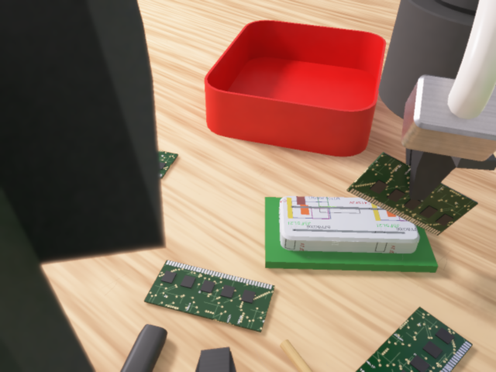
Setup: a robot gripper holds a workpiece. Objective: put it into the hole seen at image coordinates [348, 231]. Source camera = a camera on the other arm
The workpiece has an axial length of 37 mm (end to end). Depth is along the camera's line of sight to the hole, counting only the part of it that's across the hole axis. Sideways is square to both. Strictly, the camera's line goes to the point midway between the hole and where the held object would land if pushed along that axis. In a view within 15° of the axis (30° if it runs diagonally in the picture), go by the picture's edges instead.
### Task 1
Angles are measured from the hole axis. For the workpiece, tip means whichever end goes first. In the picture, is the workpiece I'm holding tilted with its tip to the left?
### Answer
Yes

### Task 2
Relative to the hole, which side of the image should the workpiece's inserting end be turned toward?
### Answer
Right

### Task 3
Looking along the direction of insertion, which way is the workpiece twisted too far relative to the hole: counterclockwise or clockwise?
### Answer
clockwise

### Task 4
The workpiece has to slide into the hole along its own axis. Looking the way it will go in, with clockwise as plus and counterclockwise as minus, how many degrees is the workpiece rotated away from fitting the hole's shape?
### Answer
+2°

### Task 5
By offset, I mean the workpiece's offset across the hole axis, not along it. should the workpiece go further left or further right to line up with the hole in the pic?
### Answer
further left

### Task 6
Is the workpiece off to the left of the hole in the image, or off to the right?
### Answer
It's off to the right.
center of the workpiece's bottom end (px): (393, 213)
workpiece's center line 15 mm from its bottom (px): (408, 199)
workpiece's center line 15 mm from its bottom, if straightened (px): (398, 196)
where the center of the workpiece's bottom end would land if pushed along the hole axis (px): (387, 233)
